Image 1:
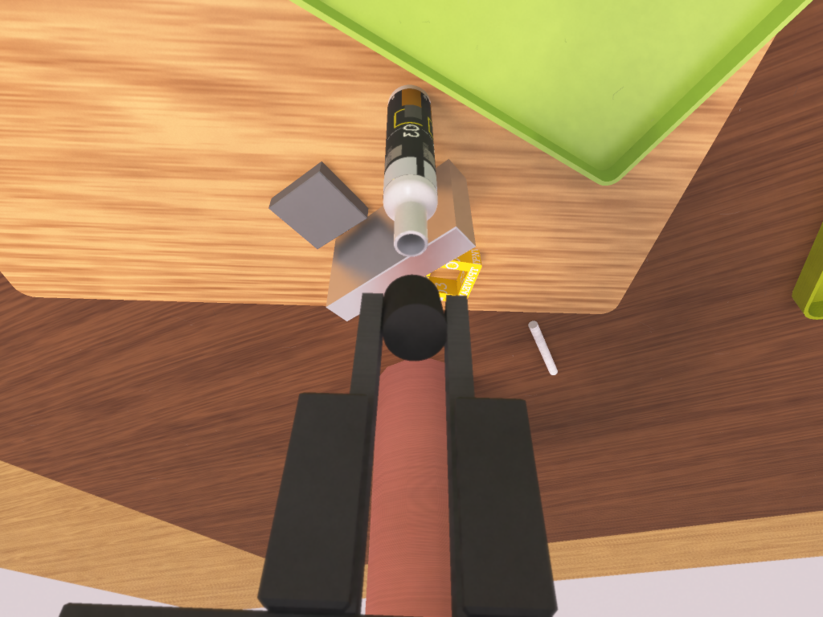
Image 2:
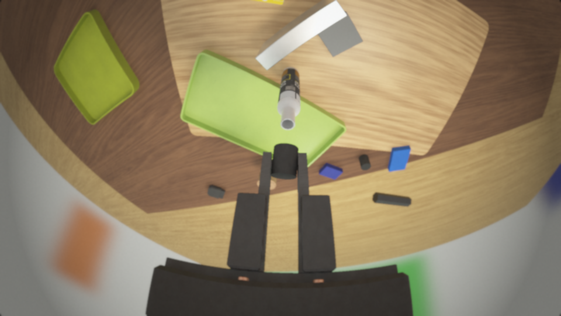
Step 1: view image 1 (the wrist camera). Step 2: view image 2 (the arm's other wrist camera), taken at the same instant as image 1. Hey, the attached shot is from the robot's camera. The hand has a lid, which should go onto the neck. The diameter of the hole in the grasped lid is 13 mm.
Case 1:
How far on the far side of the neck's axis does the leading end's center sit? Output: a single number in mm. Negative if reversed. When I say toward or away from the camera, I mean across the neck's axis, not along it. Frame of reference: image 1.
0
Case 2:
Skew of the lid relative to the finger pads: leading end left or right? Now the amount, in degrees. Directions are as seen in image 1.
4° left
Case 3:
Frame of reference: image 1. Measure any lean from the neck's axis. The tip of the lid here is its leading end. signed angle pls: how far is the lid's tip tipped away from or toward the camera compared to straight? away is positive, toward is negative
+23°
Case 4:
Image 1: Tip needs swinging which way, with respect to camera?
Toward the camera.
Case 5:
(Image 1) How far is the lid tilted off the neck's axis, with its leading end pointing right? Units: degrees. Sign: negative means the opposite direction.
-3
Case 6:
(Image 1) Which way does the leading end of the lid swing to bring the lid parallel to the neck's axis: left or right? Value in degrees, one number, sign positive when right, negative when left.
3
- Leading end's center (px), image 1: [411, 300]
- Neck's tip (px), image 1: [410, 244]
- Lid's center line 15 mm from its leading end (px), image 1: [414, 322]
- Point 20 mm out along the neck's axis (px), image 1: [411, 286]
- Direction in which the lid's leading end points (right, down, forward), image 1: [-0.04, -0.44, 0.90]
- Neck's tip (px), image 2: [287, 124]
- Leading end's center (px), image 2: [286, 147]
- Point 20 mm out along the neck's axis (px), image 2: [286, 141]
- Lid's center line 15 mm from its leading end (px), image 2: [284, 167]
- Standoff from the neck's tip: 27 mm
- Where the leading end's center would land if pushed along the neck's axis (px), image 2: [287, 124]
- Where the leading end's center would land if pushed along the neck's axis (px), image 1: [410, 243]
